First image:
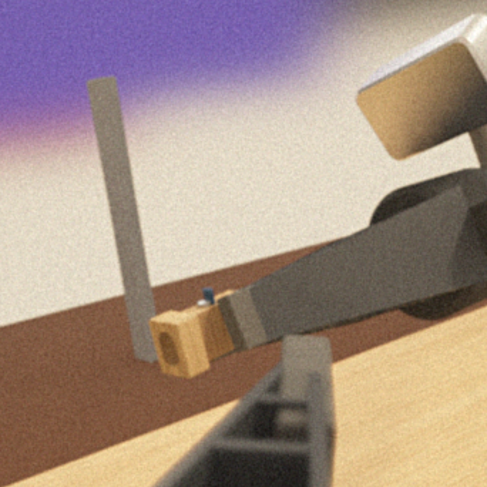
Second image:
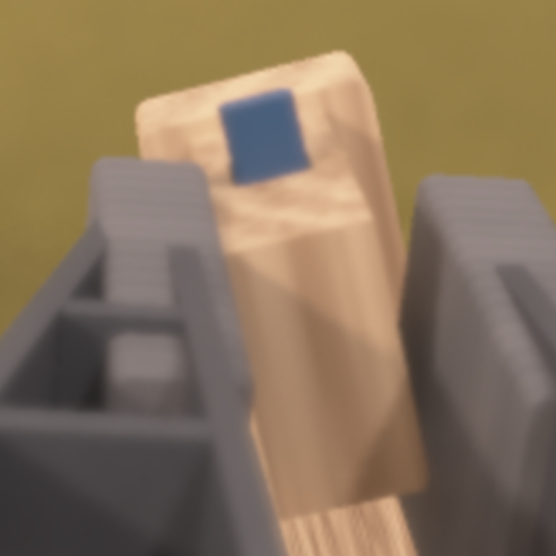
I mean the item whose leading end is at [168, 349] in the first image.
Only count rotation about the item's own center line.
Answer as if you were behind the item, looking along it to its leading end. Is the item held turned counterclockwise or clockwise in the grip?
counterclockwise
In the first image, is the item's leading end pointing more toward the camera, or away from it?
toward
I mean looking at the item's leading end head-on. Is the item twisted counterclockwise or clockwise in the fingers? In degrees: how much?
clockwise, 18 deg
